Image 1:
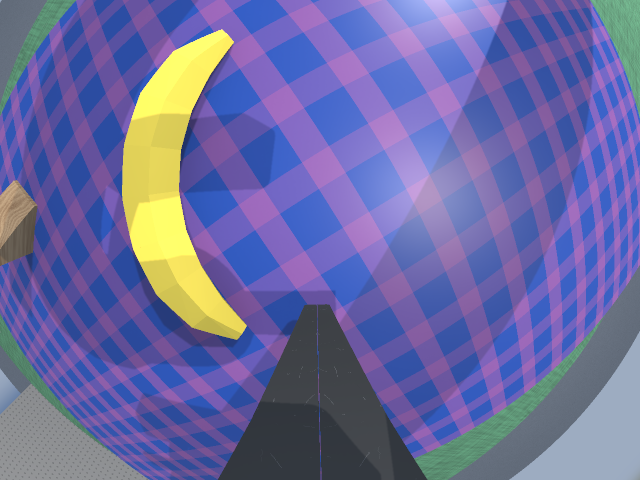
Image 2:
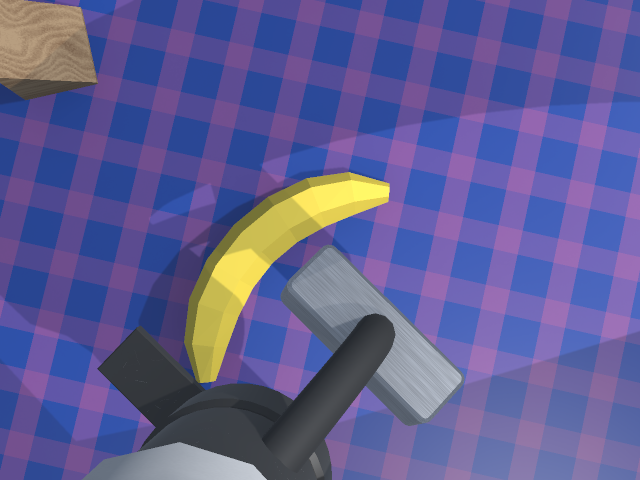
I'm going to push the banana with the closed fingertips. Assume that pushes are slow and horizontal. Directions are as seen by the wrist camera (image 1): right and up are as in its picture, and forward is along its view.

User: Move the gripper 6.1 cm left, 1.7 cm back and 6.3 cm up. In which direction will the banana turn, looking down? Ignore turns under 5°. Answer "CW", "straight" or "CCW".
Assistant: CCW

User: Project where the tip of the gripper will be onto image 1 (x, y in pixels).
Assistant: (159, 147)

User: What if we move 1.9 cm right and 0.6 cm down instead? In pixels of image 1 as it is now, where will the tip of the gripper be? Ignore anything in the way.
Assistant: (363, 324)

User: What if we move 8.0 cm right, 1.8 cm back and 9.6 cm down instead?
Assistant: (469, 473)

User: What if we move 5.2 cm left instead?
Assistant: (195, 305)

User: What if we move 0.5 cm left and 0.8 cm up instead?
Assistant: (304, 290)
